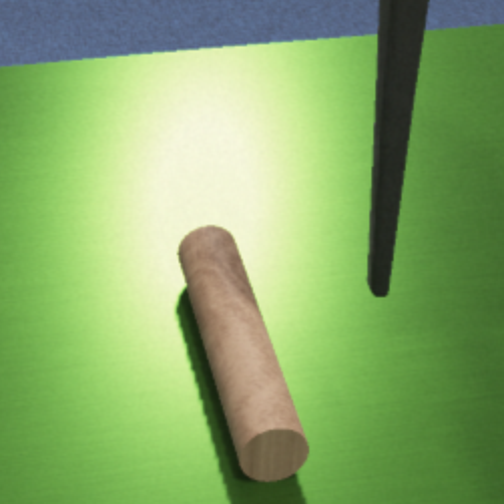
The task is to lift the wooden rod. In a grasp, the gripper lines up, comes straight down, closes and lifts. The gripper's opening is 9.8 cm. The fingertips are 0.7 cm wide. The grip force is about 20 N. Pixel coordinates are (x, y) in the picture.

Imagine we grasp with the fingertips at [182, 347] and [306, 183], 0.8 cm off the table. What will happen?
It slips out as the fingers close.
